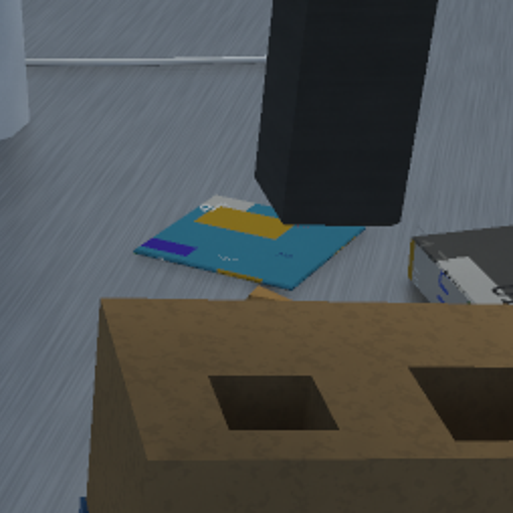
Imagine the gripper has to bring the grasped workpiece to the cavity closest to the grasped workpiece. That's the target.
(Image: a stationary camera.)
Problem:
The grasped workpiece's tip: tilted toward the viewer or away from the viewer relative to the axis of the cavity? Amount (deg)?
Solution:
0 degrees
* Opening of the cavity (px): (272, 401)
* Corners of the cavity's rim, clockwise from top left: (207, 375), (311, 375), (339, 429), (229, 430)
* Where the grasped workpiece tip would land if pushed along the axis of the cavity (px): (289, 424)
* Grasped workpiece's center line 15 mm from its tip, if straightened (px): (341, 101)

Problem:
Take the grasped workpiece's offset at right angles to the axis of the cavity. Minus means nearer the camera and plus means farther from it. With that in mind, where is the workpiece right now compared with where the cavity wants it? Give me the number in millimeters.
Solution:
-6.5 mm

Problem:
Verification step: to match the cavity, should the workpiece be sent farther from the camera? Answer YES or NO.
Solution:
YES

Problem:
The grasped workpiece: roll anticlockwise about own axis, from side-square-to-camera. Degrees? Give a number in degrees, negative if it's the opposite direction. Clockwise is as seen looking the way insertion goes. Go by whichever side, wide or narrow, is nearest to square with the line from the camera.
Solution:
+18

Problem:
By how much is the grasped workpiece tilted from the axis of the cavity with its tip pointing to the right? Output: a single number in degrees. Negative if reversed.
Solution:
+1
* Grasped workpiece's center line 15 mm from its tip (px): (338, 100)
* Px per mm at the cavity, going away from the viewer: 2.9
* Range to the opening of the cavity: 22.9 cm
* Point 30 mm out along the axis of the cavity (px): (298, 228)

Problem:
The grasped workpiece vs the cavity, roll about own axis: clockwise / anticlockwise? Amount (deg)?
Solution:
0 degrees
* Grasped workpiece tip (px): (324, 204)

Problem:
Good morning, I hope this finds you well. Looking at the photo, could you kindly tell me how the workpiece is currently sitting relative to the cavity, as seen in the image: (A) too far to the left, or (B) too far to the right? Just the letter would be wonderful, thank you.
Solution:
B

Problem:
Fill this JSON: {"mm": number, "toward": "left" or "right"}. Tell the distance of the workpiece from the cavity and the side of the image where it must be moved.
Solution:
{"mm": 3.3, "toward": "left"}
